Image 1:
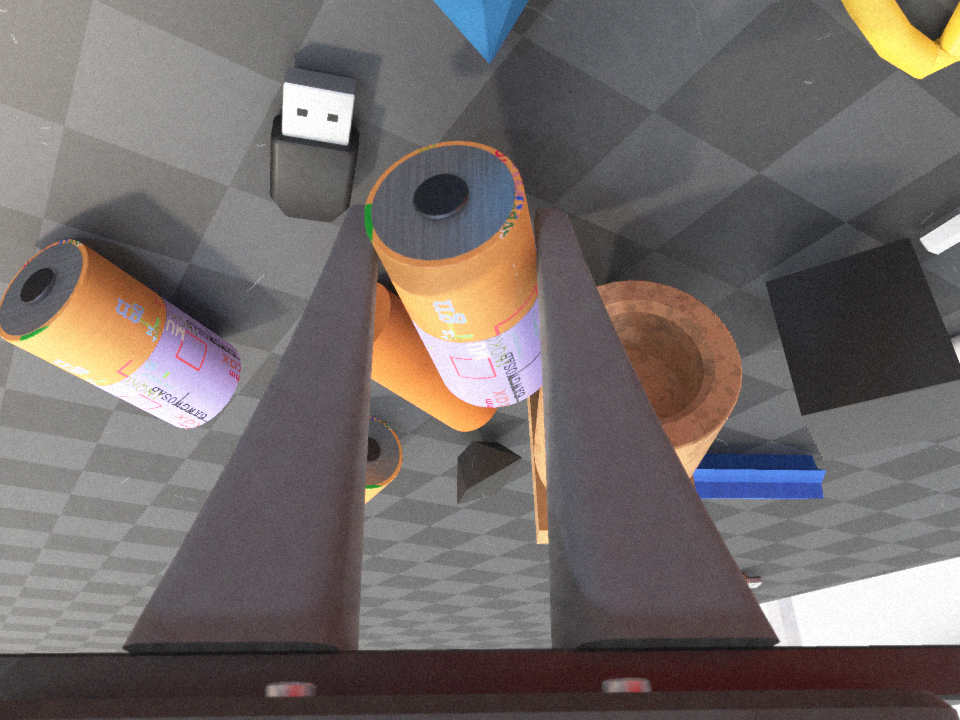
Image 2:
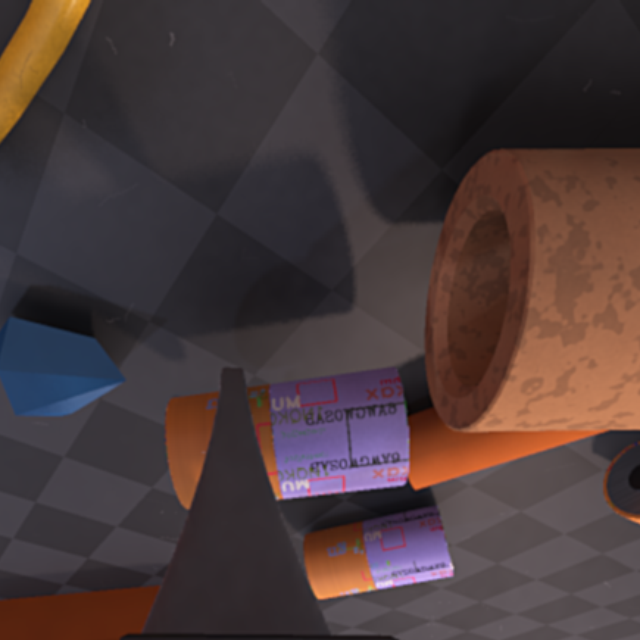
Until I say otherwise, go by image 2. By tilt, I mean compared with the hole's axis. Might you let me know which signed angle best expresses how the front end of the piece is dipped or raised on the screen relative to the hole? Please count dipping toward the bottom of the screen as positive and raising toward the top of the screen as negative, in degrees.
-7°
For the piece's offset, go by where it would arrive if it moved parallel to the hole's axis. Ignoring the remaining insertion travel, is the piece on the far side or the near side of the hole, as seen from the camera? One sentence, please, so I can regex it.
It is on the far side.
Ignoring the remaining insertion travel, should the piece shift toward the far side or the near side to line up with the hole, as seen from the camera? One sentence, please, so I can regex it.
It should shift toward the near side.
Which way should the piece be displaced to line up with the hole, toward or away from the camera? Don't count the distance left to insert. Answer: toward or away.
toward
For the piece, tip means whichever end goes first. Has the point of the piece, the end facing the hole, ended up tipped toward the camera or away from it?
Toward the camera
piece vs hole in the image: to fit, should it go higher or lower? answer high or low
high
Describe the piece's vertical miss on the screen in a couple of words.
Too far down
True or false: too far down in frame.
True
